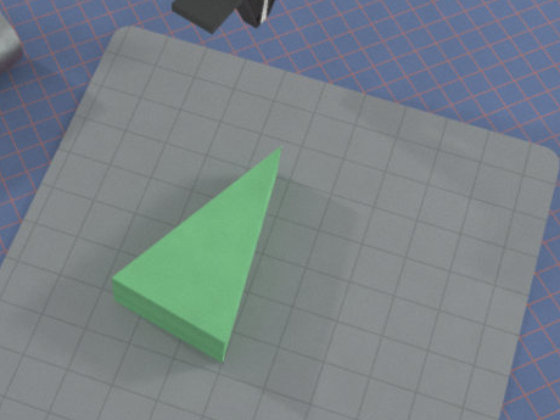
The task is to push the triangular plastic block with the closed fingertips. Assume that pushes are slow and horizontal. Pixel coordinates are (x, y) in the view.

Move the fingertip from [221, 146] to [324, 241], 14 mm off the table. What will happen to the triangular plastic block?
It slides, and turns clockwise by about 45° (seen from above).
